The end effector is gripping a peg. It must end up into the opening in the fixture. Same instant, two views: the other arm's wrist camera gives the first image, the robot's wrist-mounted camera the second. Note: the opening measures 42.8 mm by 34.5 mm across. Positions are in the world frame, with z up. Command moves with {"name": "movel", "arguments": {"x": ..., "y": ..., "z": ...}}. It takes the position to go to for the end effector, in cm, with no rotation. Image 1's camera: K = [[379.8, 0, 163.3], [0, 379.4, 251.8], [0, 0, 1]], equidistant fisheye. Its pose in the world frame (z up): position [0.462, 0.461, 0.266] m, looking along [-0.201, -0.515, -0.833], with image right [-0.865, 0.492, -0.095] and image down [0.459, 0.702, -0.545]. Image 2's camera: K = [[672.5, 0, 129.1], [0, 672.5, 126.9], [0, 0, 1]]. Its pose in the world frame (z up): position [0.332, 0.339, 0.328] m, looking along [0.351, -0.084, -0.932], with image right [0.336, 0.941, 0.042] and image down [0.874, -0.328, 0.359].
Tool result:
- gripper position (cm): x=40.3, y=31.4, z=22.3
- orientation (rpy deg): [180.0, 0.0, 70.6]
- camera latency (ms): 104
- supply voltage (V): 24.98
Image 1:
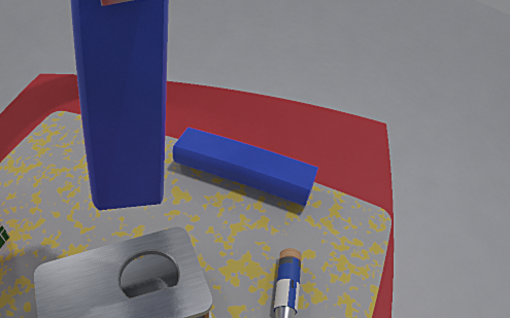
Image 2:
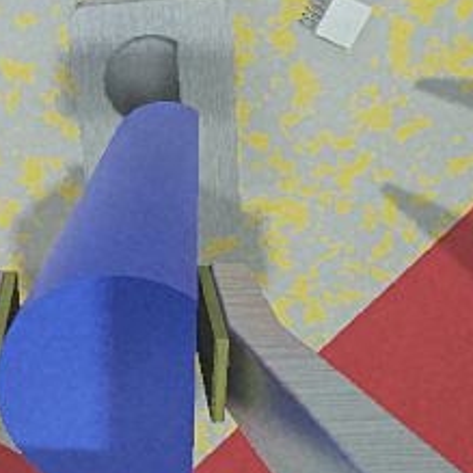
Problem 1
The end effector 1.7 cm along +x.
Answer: {"name": "movel", "arguments": {"x": 42.0, "y": 31.4, "z": 22.3}}
